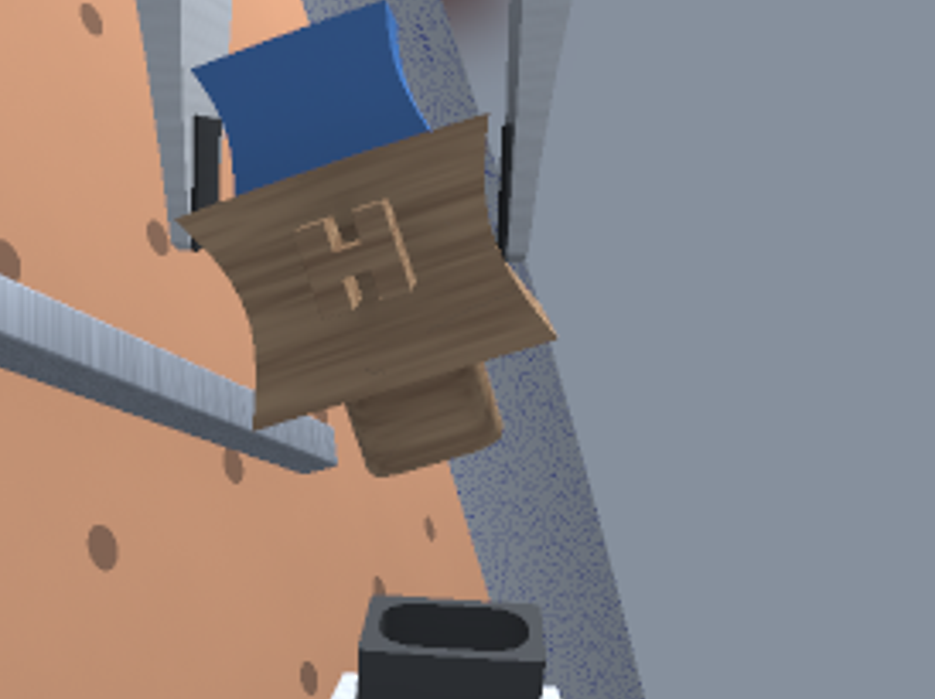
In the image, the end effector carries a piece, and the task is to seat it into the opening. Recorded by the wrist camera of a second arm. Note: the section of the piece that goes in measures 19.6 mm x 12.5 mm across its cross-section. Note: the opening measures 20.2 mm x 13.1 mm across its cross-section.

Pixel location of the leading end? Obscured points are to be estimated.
(436, 450)
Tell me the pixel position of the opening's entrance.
(454, 626)
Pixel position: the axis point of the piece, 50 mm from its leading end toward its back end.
(320, 101)
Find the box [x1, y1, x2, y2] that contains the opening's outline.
[379, 603, 528, 651]
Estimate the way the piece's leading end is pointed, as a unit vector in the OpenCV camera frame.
[0.31, 0.91, 0.27]
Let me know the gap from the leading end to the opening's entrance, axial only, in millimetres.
21 mm
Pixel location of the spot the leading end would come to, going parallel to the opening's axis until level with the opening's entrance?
(429, 589)
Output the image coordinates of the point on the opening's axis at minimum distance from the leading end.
(463, 478)
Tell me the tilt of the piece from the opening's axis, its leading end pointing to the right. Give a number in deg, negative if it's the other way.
20
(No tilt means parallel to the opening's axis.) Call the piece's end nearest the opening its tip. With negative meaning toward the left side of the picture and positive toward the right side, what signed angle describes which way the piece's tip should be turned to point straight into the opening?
-20°
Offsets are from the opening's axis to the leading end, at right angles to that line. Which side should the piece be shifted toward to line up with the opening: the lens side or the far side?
the lens side
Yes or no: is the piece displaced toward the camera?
No
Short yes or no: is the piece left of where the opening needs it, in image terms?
Yes
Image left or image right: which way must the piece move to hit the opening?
Image right
